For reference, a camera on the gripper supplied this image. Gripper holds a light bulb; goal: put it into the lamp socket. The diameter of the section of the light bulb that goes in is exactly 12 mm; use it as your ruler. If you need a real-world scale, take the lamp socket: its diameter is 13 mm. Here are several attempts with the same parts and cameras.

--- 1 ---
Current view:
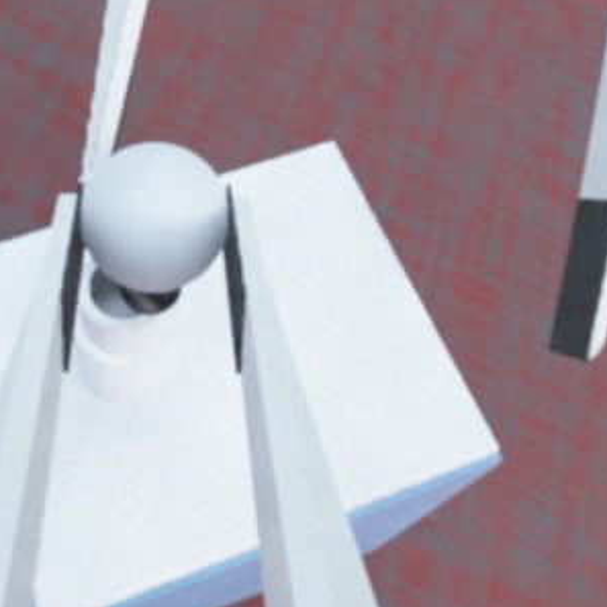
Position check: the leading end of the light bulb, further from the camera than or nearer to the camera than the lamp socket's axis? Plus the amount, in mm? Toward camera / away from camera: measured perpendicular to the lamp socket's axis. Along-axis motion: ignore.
nearer, 0.3 mm
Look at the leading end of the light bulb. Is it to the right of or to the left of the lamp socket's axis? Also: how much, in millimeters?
right, 4.8 mm
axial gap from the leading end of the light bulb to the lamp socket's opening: 0.3 mm

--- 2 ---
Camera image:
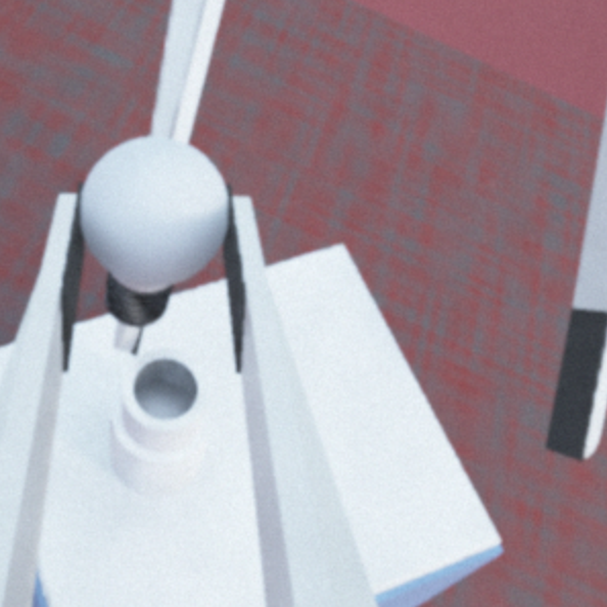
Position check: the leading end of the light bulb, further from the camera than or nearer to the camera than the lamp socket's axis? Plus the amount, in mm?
further, 5.2 mm
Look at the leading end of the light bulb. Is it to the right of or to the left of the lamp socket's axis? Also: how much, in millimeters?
left, 7.4 mm
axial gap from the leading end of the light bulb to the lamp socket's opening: 25.8 mm

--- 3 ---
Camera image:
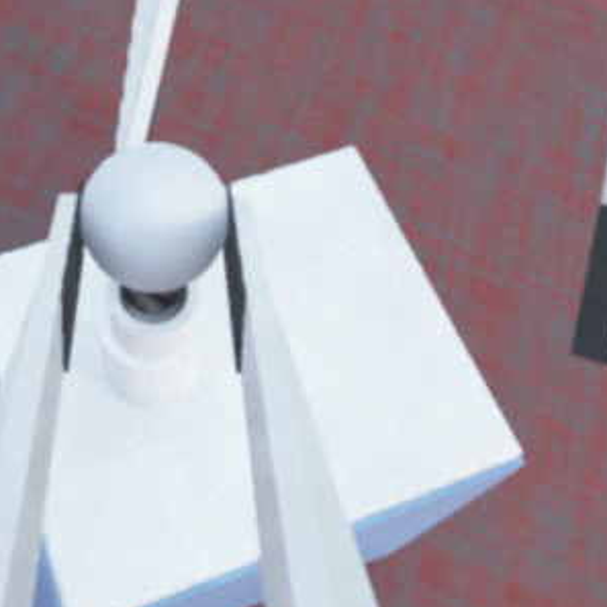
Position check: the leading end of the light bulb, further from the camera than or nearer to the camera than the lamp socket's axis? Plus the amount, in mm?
0.0 mm
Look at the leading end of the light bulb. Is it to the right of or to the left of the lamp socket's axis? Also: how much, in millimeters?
0.0 mm
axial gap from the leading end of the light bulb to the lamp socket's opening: 2.2 mm

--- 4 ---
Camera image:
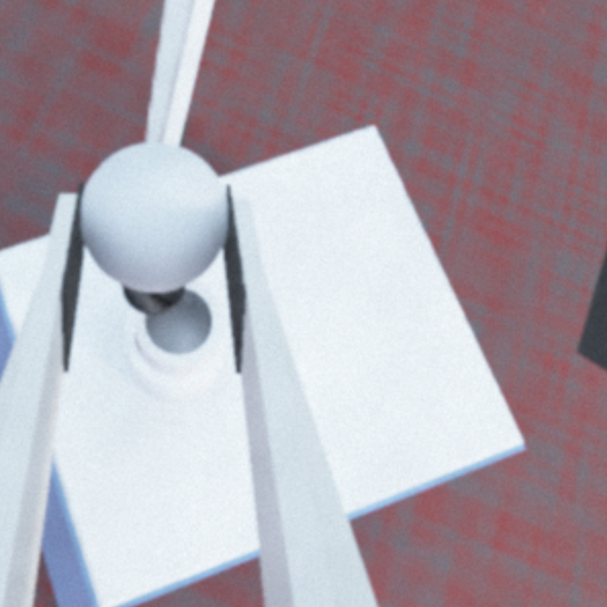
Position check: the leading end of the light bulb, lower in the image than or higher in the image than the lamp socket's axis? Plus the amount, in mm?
higher, 4.2 mm
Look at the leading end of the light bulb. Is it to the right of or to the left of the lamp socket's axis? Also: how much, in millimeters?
left, 4.8 mm
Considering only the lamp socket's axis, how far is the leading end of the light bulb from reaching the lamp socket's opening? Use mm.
Can't tell exactly when looking along the axis: roughly 0 to 12 mm. A look from the side would help.

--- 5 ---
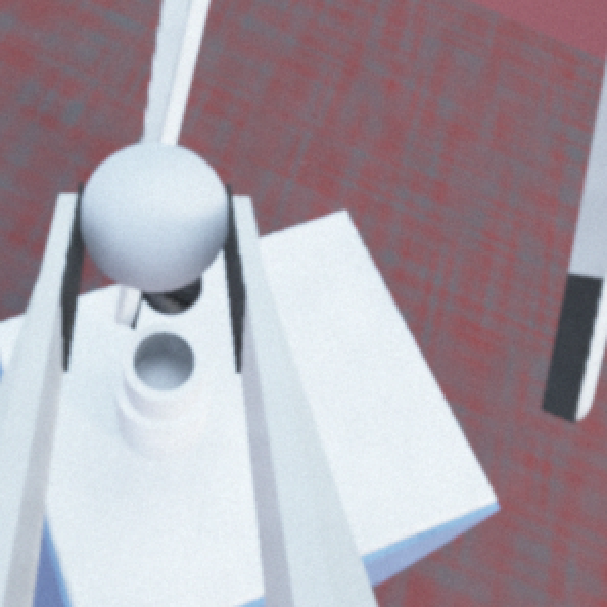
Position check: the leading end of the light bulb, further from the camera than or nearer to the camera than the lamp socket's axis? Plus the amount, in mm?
further, 3.1 mm
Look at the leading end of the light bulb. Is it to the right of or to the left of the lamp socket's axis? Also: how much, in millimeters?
right, 0.9 mm
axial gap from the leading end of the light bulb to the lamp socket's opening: 29.7 mm

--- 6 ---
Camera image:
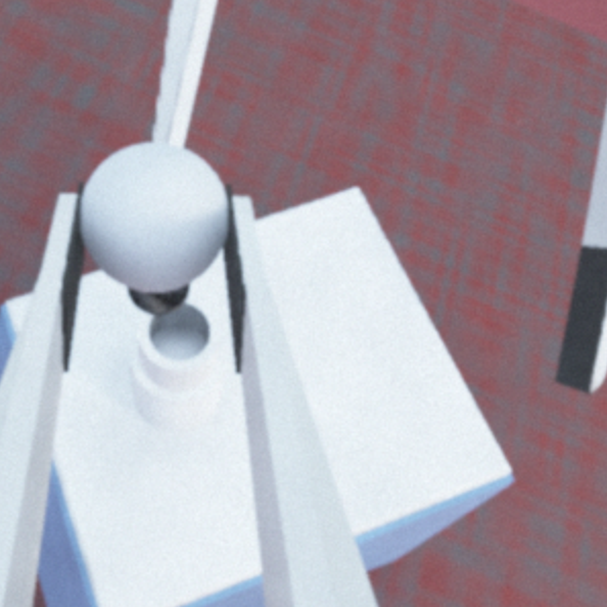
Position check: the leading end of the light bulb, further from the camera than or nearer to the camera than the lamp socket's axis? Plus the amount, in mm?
nearer, 2.6 mm
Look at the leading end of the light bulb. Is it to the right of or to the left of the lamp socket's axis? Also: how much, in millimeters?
left, 4.3 mm
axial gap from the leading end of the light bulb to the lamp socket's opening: 27.2 mm

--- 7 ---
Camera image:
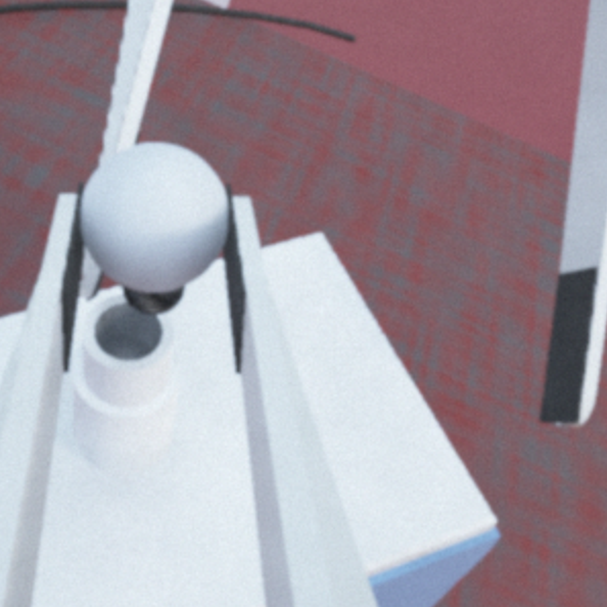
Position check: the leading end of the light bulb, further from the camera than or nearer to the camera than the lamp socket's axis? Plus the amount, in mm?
further, 3.5 mm
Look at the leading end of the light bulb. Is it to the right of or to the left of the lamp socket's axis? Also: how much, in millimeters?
right, 4.1 mm
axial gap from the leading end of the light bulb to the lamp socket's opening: 9.6 mm

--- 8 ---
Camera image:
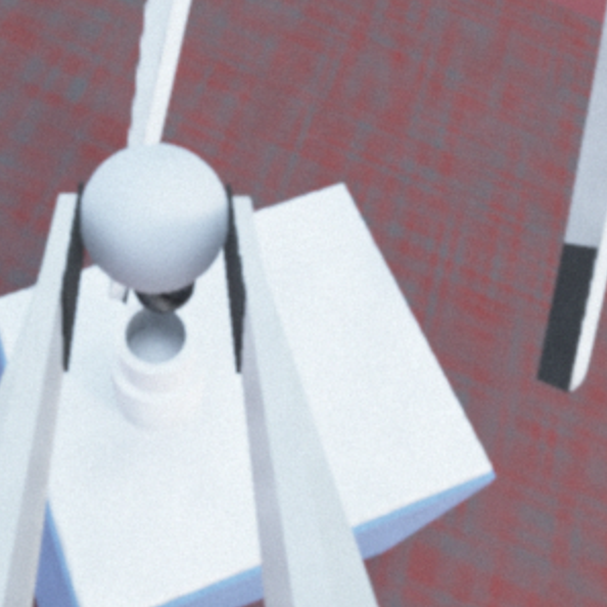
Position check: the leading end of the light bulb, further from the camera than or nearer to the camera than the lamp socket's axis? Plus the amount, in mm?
nearer, 1.2 mm
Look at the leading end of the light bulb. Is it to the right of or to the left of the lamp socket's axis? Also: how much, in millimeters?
right, 2.1 mm
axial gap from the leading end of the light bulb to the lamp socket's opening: 28.4 mm
